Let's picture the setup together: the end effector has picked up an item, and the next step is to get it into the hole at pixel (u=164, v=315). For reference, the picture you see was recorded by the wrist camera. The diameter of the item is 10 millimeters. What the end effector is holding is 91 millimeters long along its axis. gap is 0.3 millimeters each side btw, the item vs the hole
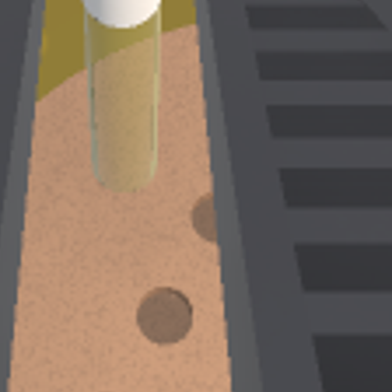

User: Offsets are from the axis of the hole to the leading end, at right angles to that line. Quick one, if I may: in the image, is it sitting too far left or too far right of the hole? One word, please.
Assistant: left
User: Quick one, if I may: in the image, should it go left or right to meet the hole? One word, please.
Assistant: right
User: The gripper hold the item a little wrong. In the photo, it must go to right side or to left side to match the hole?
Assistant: Right side
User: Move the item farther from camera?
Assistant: No
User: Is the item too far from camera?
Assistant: Yes
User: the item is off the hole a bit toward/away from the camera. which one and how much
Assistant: away, 2 mm
